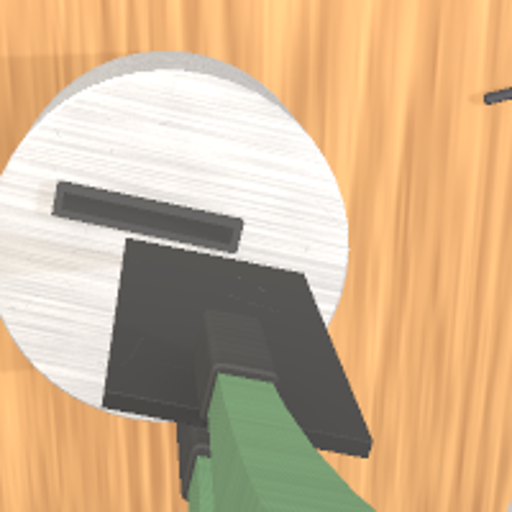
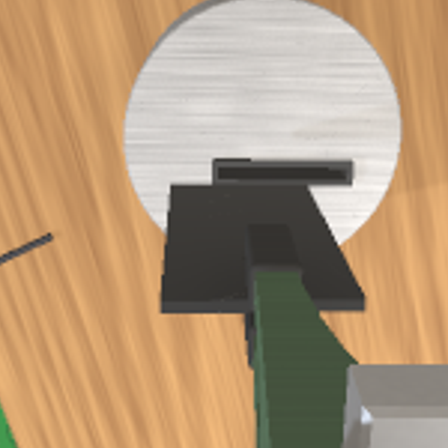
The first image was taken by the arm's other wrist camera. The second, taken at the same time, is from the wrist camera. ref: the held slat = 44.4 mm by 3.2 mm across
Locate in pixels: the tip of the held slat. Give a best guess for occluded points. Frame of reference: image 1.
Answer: [214, 261]
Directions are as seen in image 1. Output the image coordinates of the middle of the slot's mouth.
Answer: [148, 218]
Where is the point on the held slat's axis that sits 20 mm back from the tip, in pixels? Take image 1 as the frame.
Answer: [217, 286]
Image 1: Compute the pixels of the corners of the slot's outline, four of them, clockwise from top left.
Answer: [64, 192], [234, 228], [230, 244], [61, 209]
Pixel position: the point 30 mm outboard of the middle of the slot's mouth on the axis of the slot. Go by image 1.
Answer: [147, 250]
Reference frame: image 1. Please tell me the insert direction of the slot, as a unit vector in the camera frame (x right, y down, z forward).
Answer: [0.01, -0.39, 0.92]
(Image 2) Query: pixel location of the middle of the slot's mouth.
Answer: [283, 173]
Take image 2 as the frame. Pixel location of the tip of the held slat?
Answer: [238, 188]
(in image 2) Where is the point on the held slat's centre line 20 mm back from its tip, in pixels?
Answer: [242, 206]
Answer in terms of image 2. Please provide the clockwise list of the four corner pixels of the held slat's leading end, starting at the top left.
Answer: [170, 184], [306, 183], [306, 192], [170, 193]
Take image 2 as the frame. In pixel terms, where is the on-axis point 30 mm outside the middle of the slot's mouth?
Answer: [292, 198]
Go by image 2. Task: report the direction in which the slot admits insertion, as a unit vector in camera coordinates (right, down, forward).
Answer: [-0.01, -0.38, 0.93]
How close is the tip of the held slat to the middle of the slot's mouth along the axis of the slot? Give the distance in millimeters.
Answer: Can't tell exactly from this far: probably 9 to 38 mm. A closer look would help.
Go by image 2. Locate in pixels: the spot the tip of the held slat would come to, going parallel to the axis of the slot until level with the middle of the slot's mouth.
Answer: [235, 170]
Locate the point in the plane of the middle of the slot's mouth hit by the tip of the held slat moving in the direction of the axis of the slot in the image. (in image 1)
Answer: [209, 236]
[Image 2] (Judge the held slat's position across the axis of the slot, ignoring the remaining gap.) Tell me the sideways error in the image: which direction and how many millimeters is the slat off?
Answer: Left, 16 mm
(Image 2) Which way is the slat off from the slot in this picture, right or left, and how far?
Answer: Left, 16 mm
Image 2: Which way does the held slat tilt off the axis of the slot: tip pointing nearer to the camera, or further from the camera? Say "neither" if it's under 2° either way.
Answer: neither
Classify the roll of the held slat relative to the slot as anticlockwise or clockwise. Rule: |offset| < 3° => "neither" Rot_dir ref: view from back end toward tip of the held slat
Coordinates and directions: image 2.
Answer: neither
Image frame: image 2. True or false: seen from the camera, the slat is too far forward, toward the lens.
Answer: True
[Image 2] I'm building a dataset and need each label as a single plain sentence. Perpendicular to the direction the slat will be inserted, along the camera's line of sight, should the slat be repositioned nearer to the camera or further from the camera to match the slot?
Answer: It should be repositioned further from the camera.
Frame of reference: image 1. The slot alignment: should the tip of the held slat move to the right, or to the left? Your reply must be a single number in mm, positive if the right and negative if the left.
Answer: -16
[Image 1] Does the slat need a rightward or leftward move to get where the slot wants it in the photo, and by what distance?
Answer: Leftward, 16 mm
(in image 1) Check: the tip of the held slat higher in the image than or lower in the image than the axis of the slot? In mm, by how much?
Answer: 5 mm lower
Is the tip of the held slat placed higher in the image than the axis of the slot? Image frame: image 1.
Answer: no
